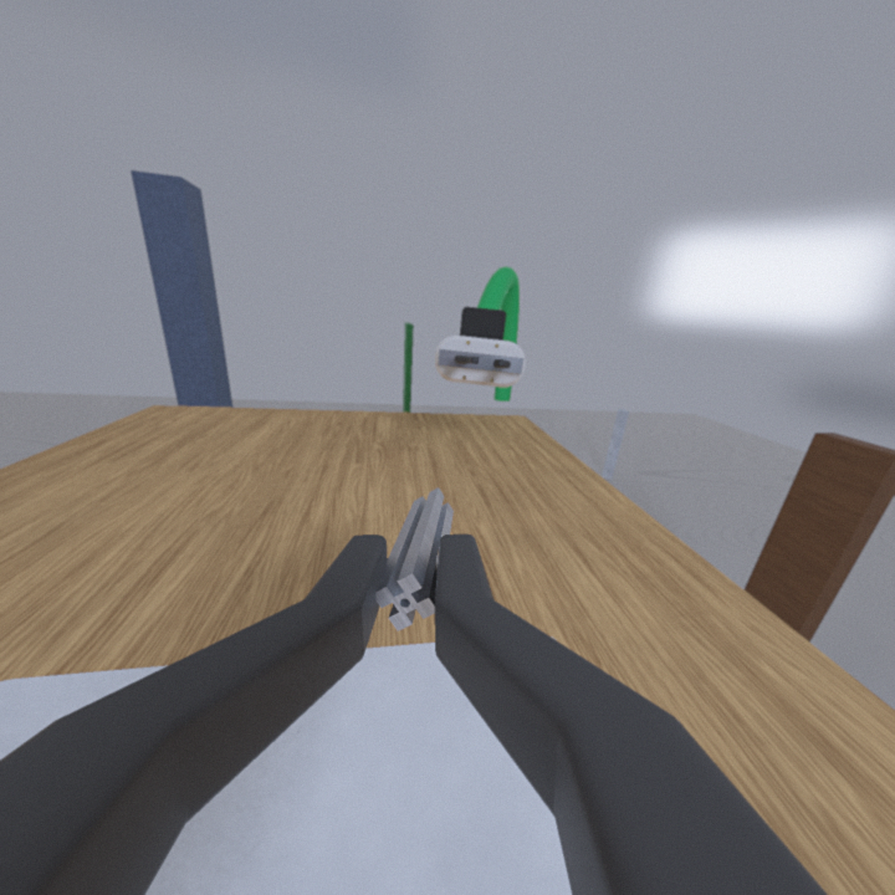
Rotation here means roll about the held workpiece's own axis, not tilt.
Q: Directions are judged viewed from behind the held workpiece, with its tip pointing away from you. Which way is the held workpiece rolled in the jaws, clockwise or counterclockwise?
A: Counterclockwise
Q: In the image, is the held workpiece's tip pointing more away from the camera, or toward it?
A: Away
